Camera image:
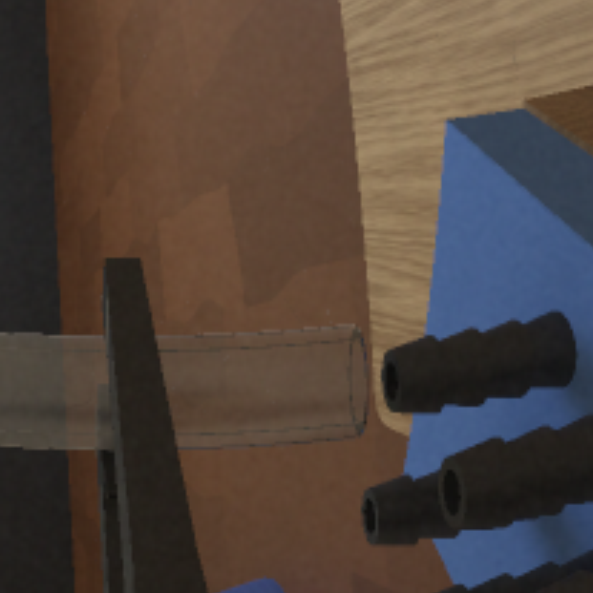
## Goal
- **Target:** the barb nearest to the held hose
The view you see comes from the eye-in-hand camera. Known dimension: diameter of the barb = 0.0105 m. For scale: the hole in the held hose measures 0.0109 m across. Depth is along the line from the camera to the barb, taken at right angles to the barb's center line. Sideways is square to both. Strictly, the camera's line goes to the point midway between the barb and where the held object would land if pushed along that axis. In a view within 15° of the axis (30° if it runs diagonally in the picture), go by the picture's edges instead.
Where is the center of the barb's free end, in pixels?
[391, 381]

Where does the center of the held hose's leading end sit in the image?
[358, 381]

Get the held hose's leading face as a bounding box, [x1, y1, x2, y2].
[348, 324, 369, 438]

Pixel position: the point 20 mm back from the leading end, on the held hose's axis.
[185, 392]

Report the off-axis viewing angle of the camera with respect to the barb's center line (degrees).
74

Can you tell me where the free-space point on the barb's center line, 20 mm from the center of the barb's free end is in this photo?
[222, 399]

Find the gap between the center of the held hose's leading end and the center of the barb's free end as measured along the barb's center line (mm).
4.4

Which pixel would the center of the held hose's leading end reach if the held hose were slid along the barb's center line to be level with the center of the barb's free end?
[394, 376]

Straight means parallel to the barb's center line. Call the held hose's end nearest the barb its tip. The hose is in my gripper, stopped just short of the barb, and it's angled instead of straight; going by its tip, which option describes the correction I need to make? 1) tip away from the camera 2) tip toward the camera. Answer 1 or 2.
1

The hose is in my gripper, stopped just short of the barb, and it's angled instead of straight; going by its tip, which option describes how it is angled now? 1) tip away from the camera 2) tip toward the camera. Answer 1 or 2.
2

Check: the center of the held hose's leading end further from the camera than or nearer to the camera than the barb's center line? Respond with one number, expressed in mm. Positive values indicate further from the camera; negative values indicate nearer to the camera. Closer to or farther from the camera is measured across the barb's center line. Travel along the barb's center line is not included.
-1.4

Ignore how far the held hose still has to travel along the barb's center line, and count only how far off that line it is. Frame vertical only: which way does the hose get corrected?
Toward the bottom

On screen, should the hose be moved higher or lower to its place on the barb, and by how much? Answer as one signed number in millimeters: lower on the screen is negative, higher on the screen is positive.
-0.6 mm

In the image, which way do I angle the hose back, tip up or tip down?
Tip up

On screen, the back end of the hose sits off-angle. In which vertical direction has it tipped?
Up
